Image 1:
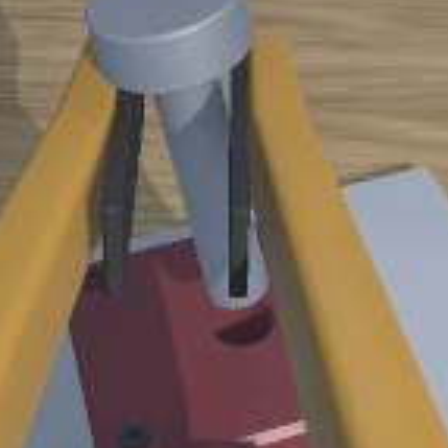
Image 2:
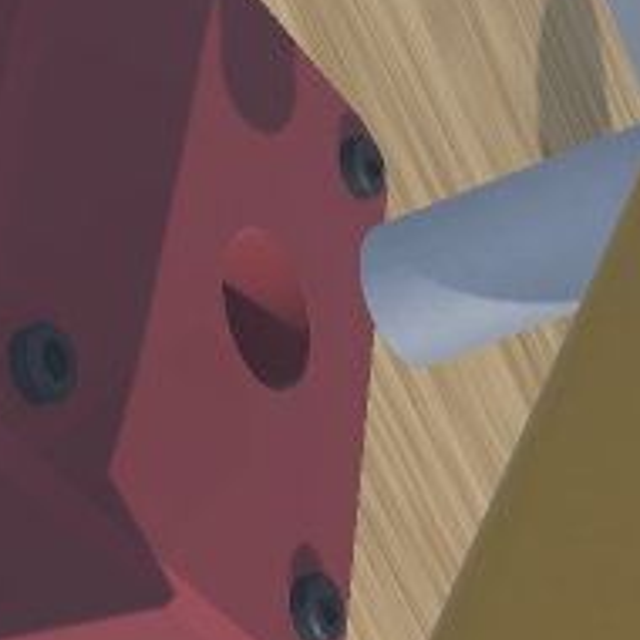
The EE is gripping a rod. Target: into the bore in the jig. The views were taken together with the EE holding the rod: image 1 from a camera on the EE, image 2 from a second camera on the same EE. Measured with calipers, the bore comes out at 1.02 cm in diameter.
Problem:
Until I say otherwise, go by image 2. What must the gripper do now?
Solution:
Tilt the rod's rear end 5° toward the bottom of the picture and 4° further from the camera, pivoting on its leading end. Shift the rod 1 mm toward the top of the picture and 2 mm further from the camera. Then slide it straight in.
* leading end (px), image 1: (238, 286)
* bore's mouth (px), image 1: (242, 320)
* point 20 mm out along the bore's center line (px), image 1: (231, 221)
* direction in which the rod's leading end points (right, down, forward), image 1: [0.18, 0.83, 0.52]
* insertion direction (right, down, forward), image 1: [0.07, 0.85, 0.53]
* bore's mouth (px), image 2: (267, 309)
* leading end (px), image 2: (403, 295)
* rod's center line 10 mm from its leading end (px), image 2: (549, 239)
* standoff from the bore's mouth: 9 mm
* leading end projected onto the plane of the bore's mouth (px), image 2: (259, 335)
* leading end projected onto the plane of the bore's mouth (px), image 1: (243, 331)
